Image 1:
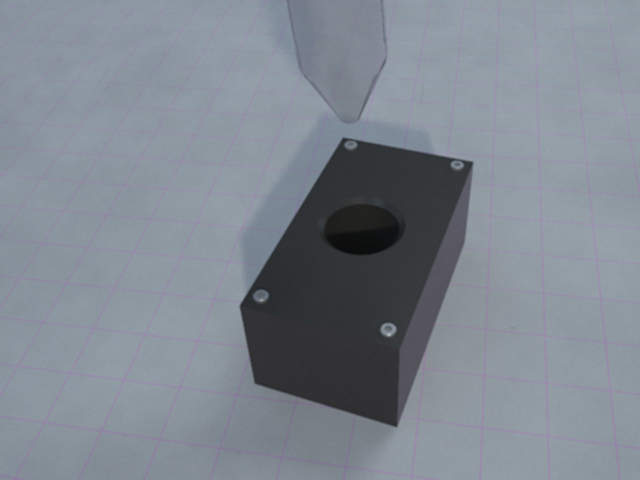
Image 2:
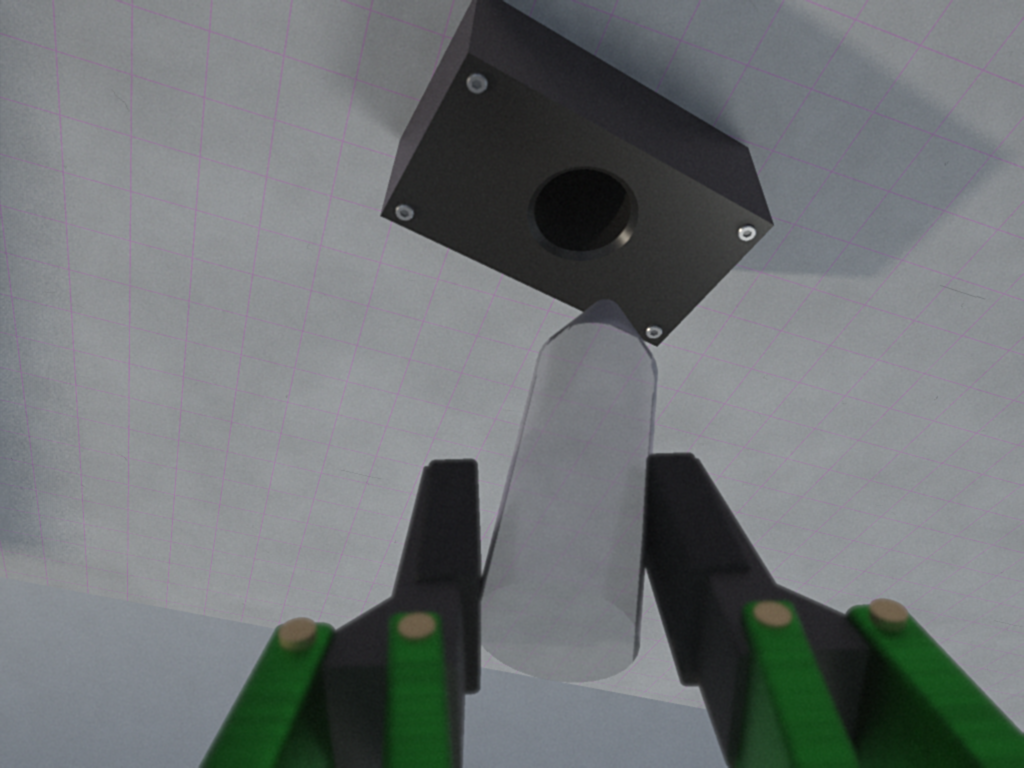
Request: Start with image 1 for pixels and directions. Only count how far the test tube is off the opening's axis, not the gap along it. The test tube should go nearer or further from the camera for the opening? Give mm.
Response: Nearer, 4.0 mm.

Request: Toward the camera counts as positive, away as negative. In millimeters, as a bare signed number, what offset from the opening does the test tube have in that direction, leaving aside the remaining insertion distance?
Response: -4.0

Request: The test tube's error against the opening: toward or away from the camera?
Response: Away

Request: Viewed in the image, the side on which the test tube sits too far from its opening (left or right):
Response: Left

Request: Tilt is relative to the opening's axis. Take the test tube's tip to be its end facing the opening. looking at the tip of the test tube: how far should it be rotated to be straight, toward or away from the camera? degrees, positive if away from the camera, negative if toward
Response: -9°

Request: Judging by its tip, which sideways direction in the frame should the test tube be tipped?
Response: Left

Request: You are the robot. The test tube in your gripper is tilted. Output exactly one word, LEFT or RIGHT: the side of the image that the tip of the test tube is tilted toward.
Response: RIGHT

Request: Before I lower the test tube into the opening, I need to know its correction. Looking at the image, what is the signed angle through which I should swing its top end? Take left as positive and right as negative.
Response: -4°
